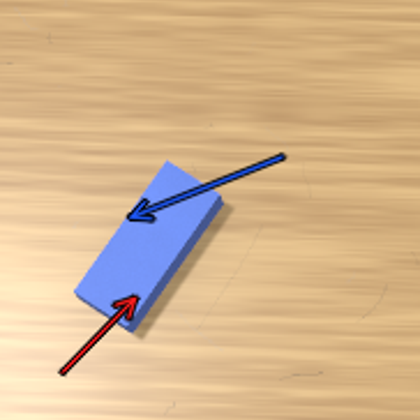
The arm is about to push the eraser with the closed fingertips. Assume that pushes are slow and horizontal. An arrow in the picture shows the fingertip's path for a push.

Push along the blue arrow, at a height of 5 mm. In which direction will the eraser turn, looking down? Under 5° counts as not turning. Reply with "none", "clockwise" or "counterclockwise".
counterclockwise

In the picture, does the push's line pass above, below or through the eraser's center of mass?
Above it

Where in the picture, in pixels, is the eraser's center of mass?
[149, 247]

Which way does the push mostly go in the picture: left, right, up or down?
left

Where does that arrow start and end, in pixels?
From [282, 157] to [131, 217]
